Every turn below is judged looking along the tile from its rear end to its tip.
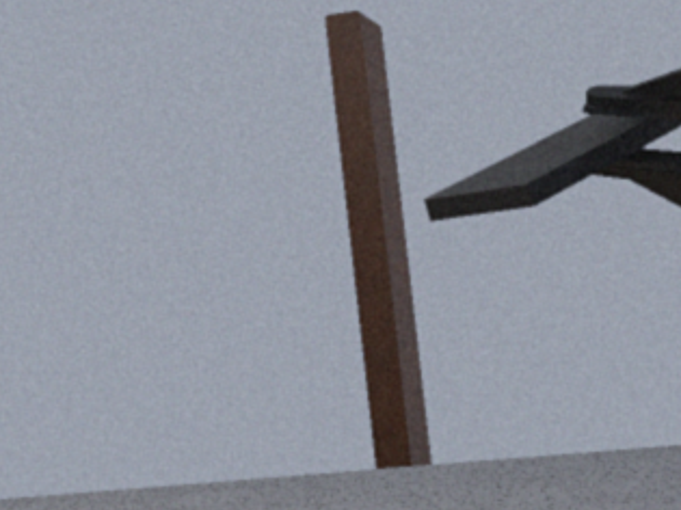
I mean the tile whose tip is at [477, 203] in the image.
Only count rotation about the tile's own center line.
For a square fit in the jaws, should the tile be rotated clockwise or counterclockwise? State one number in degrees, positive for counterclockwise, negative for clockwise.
18.6
